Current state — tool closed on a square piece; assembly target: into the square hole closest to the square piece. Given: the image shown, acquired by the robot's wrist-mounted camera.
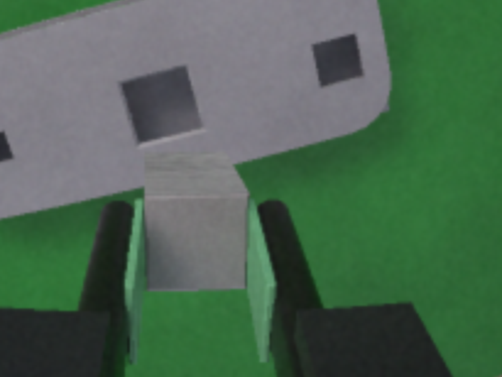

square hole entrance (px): (162, 107)
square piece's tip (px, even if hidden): (185, 190)
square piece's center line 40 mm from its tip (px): (196, 240)
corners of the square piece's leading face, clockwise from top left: (147, 154), (222, 153), (222, 224), (148, 226)
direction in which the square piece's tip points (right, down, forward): [-0.04, -0.08, 1.00]
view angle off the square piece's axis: 16°
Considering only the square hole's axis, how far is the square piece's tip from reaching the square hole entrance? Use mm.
Can't tell exactly from this far: roughly 25 to 46 mm. A closer look would help.
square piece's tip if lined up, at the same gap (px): (159, 152)
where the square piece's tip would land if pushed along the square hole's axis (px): (183, 139)
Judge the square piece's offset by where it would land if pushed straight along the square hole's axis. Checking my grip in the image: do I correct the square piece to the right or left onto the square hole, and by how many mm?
Left, 7 mm
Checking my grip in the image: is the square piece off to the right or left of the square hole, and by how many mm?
Right, 7 mm
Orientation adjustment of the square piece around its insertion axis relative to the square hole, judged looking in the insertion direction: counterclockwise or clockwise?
counterclockwise
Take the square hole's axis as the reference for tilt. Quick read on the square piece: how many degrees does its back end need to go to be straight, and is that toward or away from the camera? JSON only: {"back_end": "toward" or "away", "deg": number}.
{"back_end": "away", "deg": 10}
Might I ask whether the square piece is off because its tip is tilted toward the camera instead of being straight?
No
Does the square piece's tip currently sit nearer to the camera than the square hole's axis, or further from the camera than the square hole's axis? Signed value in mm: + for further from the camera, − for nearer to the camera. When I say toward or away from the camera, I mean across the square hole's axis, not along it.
+11
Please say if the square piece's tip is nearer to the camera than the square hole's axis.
no
